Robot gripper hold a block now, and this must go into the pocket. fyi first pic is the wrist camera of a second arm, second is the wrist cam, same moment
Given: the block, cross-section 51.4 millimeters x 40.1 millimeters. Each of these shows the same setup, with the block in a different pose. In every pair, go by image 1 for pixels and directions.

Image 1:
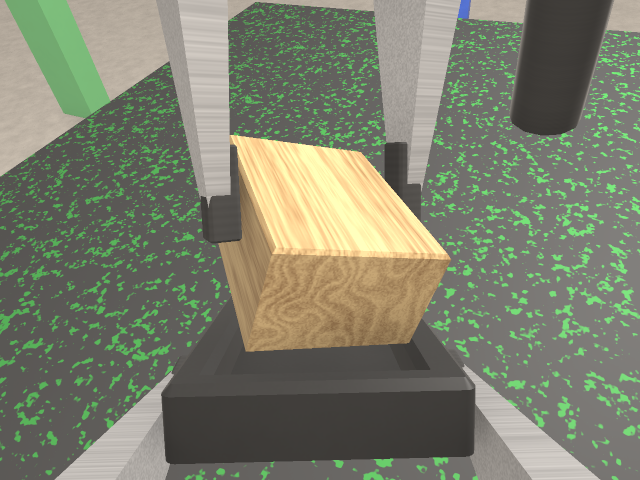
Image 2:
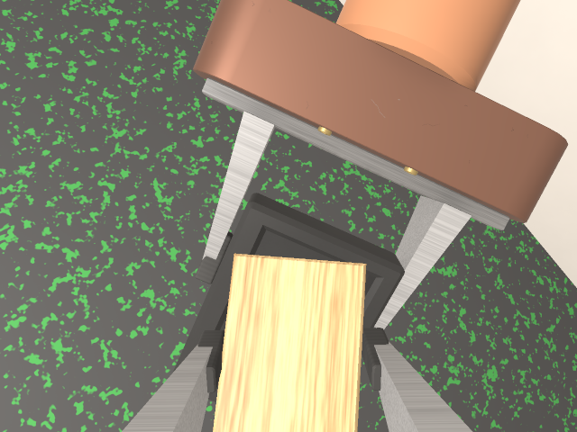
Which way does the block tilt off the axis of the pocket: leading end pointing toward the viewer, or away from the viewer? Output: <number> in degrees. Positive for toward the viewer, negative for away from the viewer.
-25

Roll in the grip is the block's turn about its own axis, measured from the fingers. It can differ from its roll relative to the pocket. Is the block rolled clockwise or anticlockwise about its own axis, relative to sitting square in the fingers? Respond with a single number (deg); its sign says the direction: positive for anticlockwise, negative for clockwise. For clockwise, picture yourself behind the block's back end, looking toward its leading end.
-6
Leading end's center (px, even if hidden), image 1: (300, 277)
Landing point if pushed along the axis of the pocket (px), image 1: (301, 329)

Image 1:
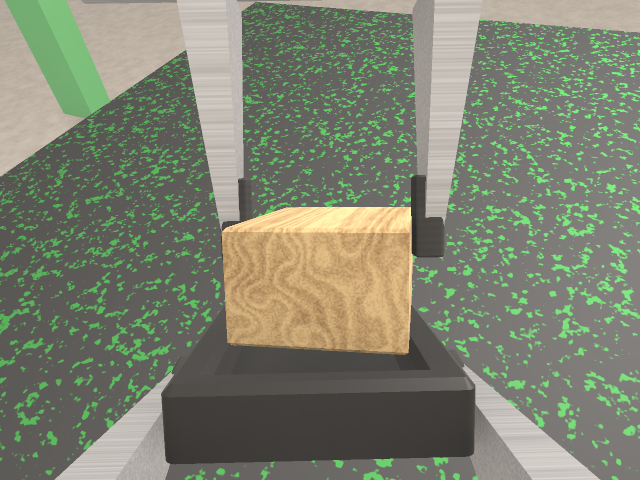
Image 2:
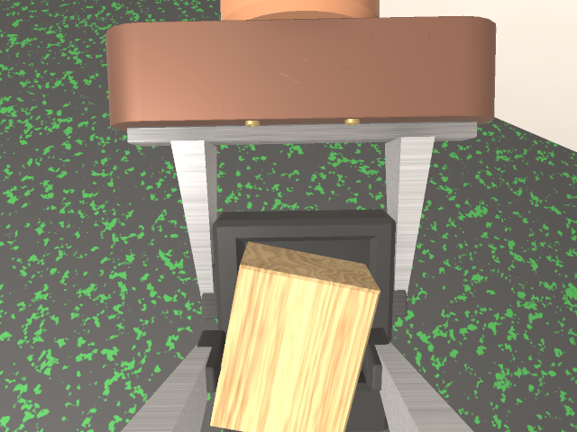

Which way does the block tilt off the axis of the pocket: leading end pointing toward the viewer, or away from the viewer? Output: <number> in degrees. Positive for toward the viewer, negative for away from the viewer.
-1

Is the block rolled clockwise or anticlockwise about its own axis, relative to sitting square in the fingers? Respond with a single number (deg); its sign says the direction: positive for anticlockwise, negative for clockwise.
-12
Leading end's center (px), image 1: (334, 315)
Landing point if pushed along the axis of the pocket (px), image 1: (334, 327)

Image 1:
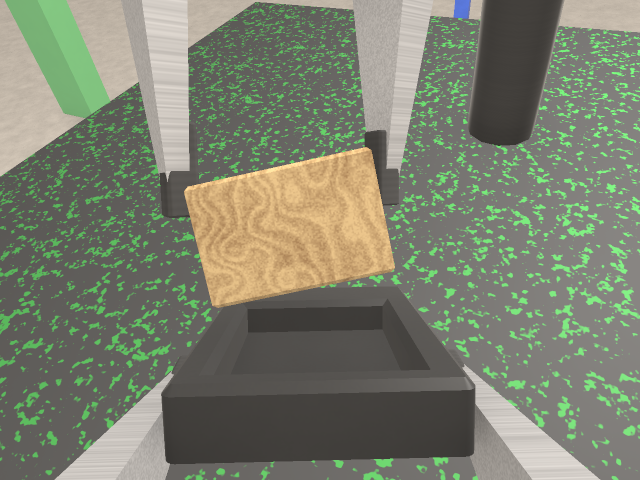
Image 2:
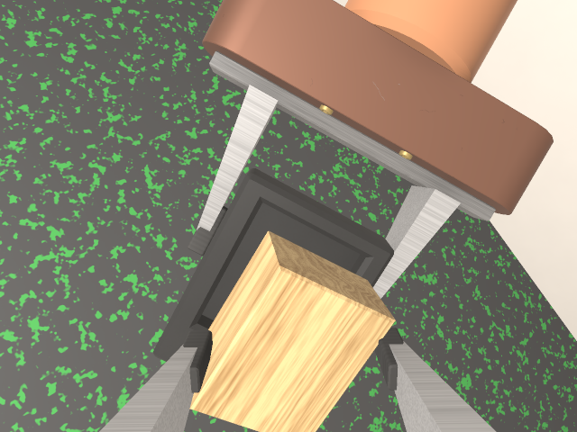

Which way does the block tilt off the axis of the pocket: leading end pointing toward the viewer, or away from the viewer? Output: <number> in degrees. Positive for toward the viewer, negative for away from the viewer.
1

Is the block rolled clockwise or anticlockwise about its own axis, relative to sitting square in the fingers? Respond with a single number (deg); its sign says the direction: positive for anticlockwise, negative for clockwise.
-32
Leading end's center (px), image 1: (309, 268)
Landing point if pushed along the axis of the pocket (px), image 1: (310, 327)

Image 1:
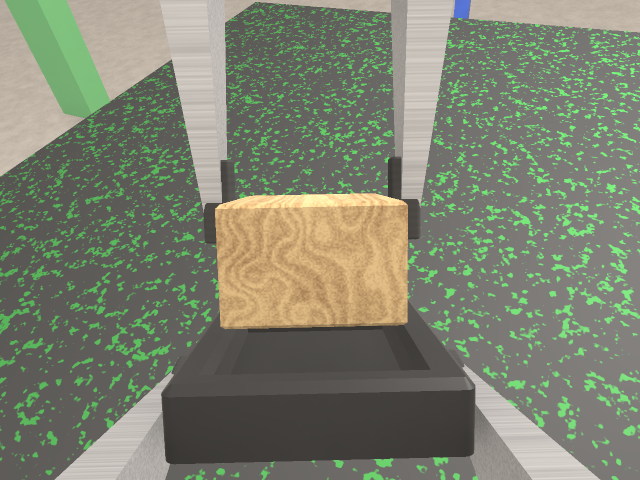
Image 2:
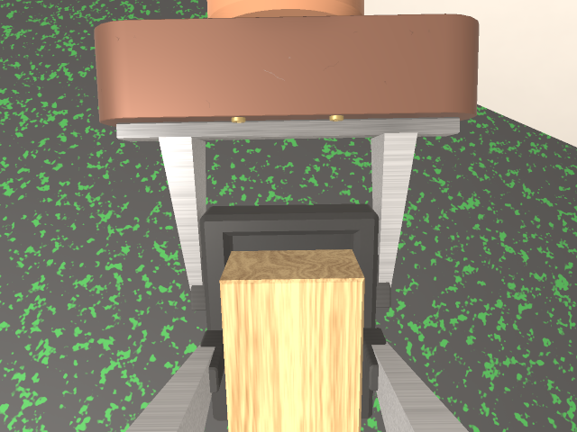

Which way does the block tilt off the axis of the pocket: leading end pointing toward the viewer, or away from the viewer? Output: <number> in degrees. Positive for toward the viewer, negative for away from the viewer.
0

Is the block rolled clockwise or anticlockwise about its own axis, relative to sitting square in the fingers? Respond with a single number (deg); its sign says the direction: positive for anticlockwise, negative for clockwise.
0
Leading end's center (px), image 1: (314, 298)
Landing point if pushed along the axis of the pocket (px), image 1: (314, 328)

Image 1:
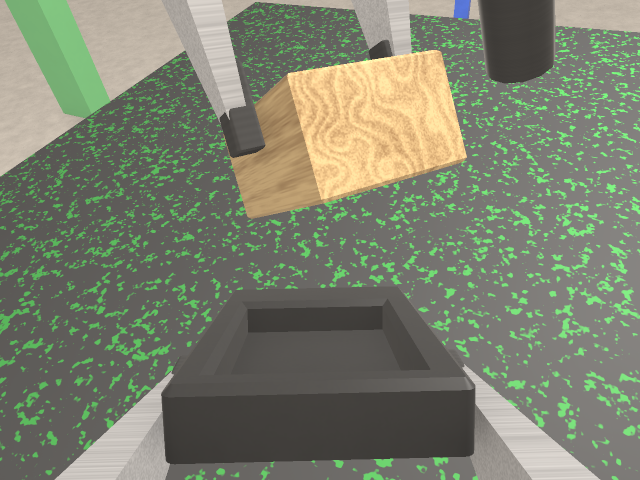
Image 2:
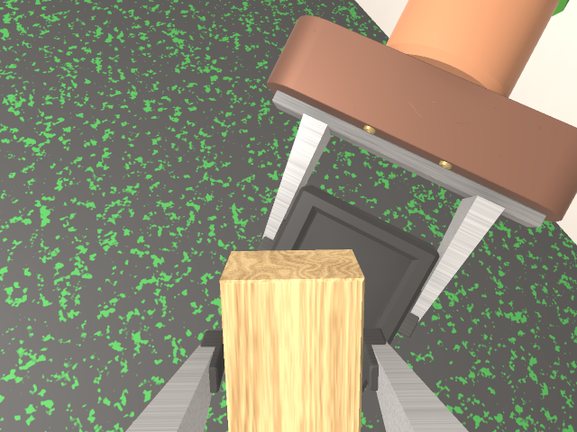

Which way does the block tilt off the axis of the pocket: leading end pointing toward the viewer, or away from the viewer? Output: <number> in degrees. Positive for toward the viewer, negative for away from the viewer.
1

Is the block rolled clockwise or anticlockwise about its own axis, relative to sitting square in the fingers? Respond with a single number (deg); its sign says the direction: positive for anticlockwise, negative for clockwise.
0
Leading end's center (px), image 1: (345, 193)
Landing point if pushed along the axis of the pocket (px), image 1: (347, 322)
